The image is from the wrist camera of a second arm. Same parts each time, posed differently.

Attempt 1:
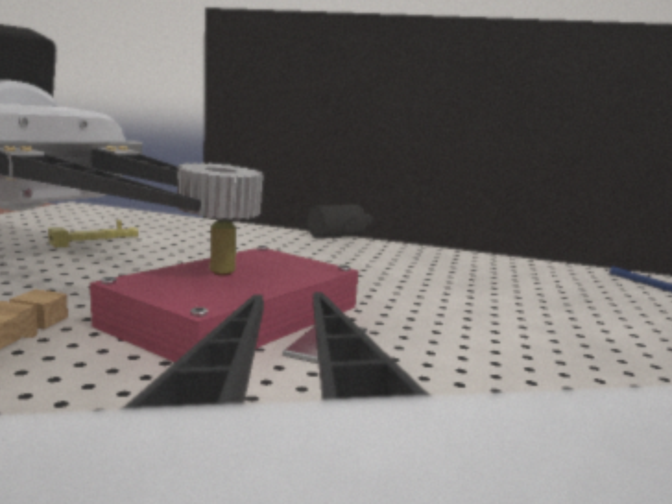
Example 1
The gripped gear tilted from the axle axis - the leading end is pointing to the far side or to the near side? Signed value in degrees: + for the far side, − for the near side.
2

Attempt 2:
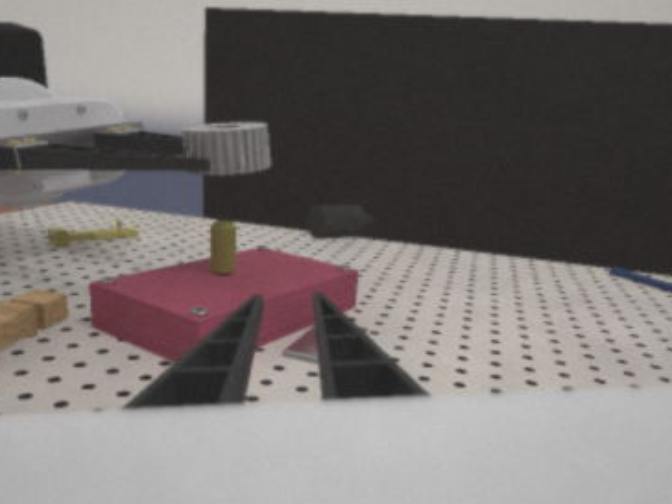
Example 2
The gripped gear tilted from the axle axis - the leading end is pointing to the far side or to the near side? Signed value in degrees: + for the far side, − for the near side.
3

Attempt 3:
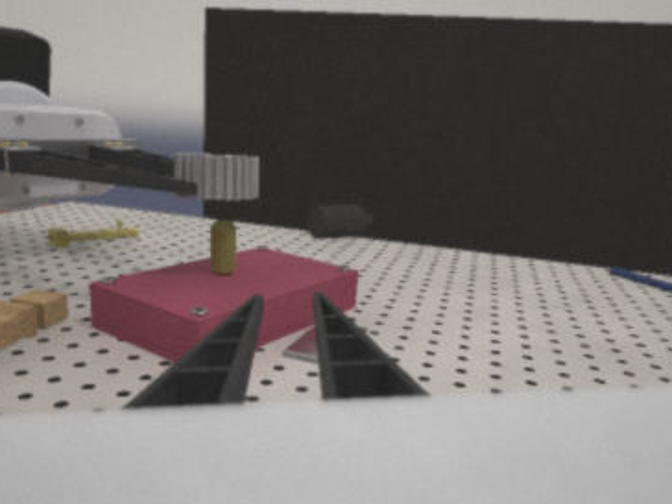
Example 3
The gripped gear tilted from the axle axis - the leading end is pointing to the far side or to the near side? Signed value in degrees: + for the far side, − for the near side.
-4

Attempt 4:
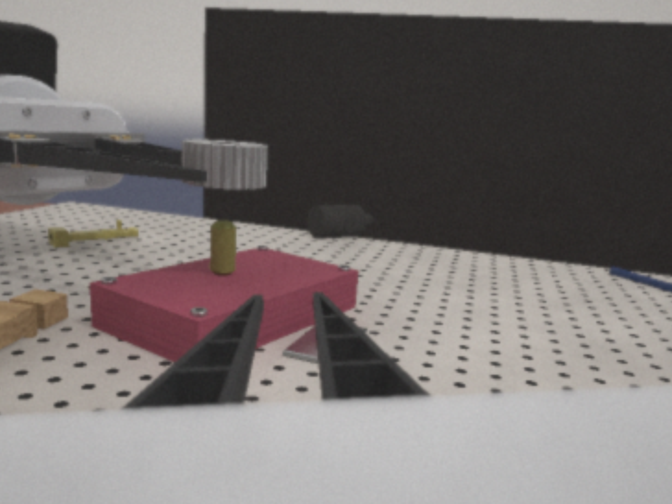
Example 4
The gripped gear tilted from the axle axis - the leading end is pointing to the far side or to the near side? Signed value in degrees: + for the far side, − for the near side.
0

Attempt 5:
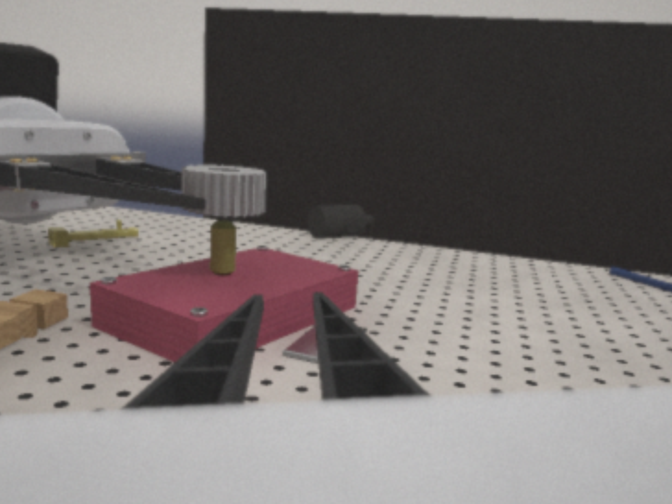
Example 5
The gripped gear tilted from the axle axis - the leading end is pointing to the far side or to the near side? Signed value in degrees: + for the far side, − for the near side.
0

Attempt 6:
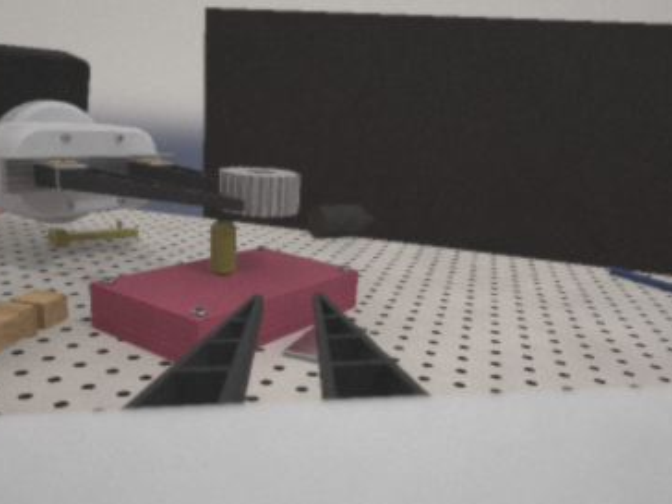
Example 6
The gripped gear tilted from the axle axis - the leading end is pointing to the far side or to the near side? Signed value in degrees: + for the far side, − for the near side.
0

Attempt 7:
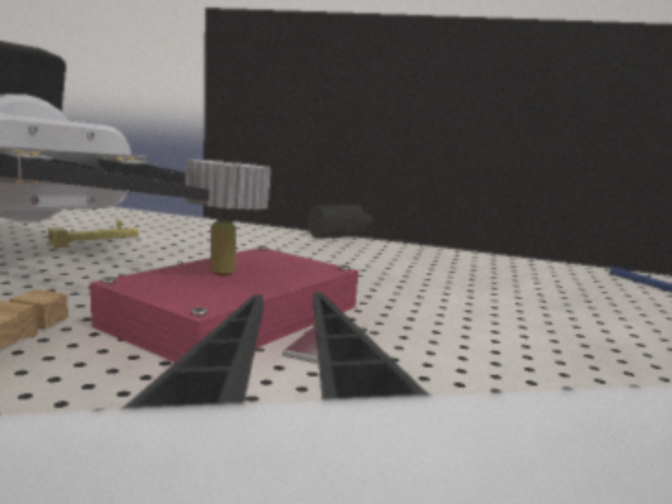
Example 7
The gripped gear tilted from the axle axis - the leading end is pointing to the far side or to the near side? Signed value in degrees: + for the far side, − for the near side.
-3

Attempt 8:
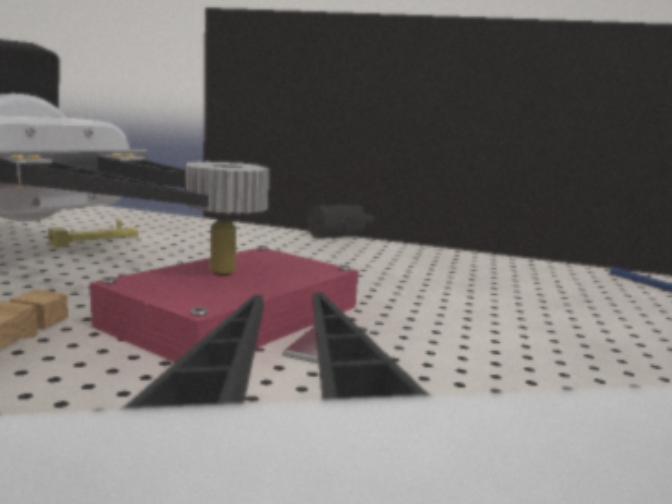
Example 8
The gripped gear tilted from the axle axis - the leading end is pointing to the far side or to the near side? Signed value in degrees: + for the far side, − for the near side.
0
